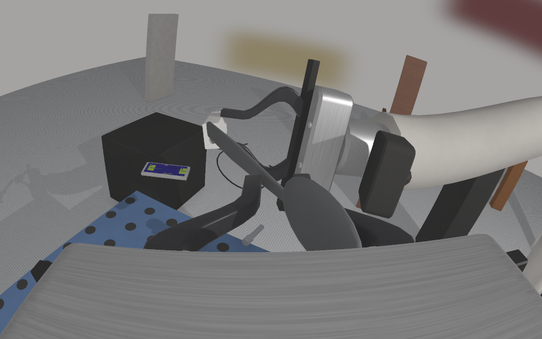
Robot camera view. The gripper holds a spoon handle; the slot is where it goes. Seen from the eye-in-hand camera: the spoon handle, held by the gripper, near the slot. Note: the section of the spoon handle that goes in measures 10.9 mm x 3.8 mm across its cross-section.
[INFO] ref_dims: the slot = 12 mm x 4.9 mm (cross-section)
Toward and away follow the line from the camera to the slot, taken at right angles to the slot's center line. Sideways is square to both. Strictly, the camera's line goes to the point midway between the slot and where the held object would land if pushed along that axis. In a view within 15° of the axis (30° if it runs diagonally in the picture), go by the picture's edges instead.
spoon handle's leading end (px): (208, 128)
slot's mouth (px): (211, 136)
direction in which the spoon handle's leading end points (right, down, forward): [-0.44, -0.35, 0.82]
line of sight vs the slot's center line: 20.2 deg
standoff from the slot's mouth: 10 mm
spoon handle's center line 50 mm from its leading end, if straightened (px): (192, 154)
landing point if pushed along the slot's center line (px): (210, 124)

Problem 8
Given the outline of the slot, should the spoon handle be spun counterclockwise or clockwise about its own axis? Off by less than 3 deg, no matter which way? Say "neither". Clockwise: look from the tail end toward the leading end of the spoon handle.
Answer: neither

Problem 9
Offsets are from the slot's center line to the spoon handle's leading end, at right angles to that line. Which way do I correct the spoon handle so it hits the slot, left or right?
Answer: right

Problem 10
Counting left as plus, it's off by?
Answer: 5 mm

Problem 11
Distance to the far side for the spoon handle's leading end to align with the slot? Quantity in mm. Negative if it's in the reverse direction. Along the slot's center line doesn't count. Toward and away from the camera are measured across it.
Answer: 8

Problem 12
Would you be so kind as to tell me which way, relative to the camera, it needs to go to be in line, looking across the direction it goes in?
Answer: Away from the camera

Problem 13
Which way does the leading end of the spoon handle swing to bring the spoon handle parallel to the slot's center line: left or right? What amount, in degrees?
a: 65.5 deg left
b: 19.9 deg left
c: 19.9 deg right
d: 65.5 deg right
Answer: c

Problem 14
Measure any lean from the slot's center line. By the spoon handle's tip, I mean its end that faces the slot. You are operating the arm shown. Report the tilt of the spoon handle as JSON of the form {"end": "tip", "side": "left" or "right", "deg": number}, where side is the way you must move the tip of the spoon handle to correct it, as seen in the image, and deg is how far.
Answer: {"end": "tip", "side": "right", "deg": 19.9}

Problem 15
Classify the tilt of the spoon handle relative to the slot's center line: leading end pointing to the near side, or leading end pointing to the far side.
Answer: far side

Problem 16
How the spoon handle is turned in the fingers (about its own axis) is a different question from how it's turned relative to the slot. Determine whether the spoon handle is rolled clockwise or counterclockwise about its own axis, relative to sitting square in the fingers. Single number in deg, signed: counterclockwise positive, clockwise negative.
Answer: 0.1
